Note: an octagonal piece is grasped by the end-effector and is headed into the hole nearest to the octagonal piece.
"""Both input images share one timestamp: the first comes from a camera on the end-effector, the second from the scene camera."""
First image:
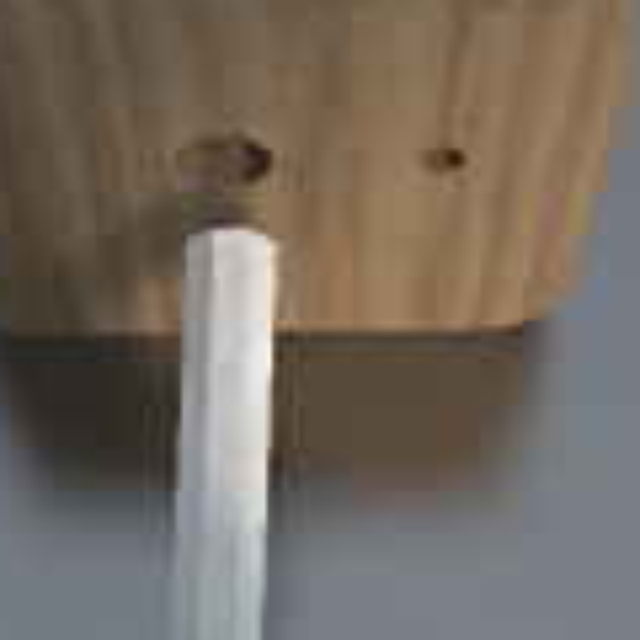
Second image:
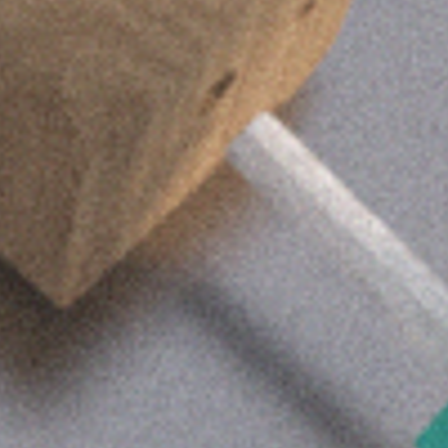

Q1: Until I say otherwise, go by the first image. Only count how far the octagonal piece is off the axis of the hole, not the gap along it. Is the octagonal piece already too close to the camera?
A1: No
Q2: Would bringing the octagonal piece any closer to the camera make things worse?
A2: No
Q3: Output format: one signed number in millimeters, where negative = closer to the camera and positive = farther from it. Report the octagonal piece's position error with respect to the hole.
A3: 3.6
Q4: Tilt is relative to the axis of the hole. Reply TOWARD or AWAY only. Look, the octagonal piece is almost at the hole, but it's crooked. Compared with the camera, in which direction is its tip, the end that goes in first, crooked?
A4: TOWARD
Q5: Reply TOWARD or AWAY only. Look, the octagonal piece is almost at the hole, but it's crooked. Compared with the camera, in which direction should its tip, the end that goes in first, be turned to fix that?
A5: AWAY
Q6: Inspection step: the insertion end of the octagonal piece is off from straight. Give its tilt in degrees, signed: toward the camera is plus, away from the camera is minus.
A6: 4.2°
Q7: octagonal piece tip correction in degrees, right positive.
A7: -2.3
